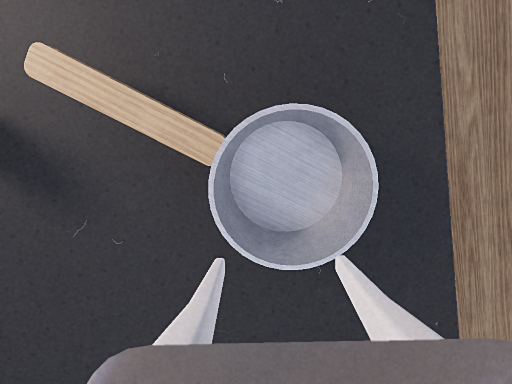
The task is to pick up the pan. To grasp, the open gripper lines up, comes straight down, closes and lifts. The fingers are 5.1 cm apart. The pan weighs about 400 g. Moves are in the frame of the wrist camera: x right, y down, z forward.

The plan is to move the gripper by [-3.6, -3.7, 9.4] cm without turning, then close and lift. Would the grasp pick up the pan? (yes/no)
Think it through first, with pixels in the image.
Open fingertips: [189, 187] and [256, 186]
Their height above the table: 2.3 cm
Way in: clear.
The fingers overlap it by 3.1 cm from their tips.
Width at the pads: 0.7 cm
Once gripped, the pads press on it about 5° from head-on.
Weight: about 400 g
Center of mass: [275, 176], 4.4 cm horizontally from the middle of where it's gripped
The pads can hold that.
Answer: yes

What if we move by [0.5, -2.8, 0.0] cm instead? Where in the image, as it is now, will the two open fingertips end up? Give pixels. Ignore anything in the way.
[235, 205] and [345, 202]

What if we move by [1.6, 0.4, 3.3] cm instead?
[259, 259] and [349, 257]

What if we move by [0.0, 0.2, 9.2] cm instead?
[237, 239] and [304, 237]

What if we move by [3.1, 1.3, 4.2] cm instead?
[283, 270] and [369, 268]
